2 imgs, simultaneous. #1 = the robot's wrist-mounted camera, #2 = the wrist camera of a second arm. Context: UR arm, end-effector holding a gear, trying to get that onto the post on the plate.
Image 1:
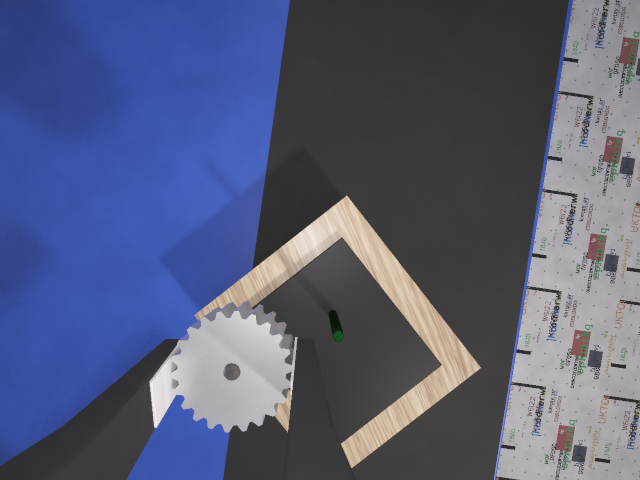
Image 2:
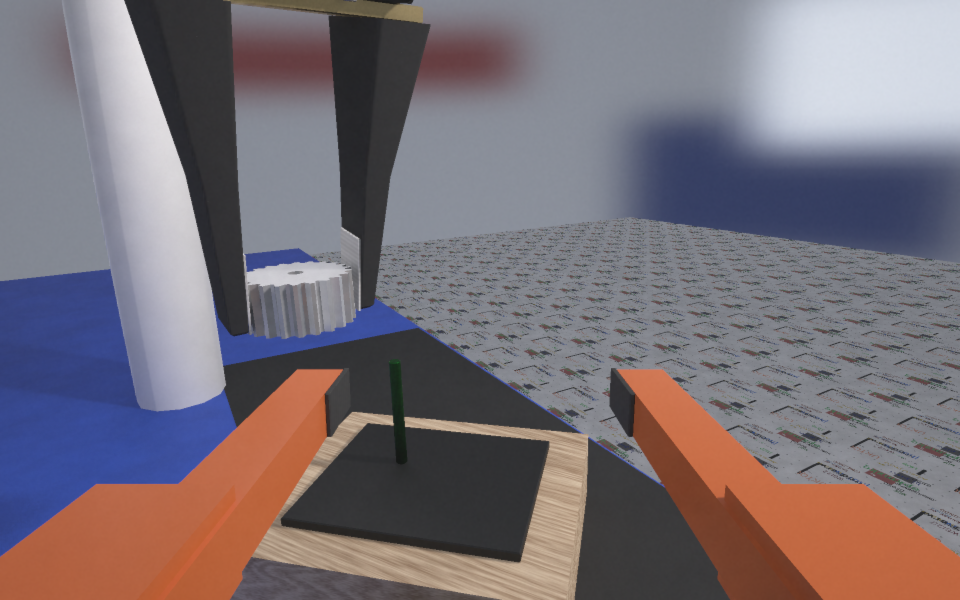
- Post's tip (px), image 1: (338, 336)
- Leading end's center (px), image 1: (242, 354)
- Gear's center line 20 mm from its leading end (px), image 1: (232, 370)
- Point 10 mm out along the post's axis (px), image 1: (339, 341)
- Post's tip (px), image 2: (394, 360)
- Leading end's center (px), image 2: (301, 320)
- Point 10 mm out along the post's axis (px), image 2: (393, 341)
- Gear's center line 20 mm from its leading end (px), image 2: (295, 276)
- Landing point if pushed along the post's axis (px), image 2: (308, 385)
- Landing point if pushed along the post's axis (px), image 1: (253, 336)

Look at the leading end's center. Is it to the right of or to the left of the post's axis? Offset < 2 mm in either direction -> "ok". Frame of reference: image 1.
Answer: Left

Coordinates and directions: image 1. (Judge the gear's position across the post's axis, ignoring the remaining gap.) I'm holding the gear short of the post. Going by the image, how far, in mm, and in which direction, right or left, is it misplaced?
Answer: 44.2 mm, left

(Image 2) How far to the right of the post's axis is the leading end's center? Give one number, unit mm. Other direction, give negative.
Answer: -40.4

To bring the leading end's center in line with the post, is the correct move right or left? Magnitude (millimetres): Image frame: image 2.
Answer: Right, 40.4 mm
